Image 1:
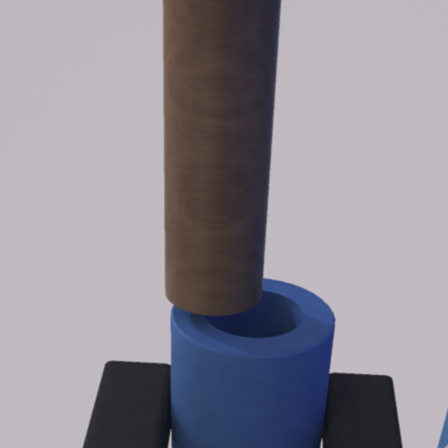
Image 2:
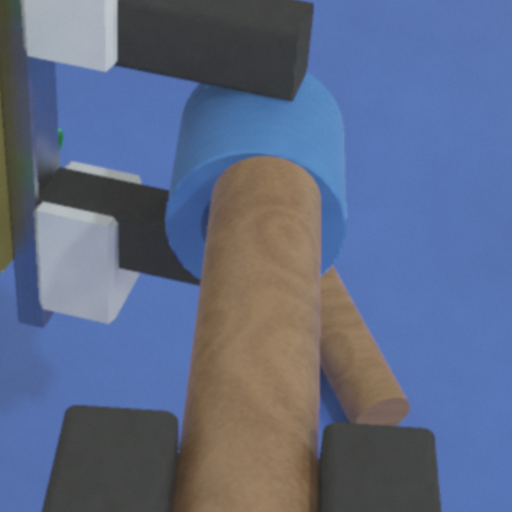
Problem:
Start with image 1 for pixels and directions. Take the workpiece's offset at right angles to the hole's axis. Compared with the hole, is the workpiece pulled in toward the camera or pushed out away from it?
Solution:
Pushed out
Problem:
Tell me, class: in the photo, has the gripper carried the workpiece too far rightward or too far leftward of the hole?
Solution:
It has carried it too far leftward.
